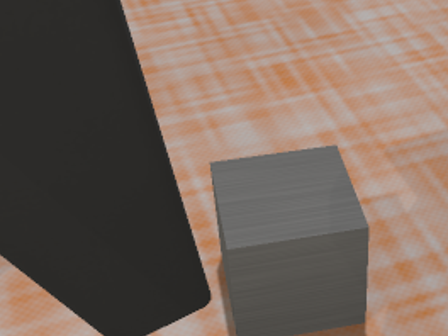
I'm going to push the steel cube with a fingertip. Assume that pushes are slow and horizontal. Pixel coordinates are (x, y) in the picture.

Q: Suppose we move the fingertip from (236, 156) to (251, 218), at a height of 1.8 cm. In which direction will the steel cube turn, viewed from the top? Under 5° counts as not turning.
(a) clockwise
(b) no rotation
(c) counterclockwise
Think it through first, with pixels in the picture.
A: In the picture, it goes mostly down.
The center of mass is at (288, 243).
The push's line passes left of the center of mass.
Pushing down, left of the center of mass, turns it counterclockwise.
Answer: c
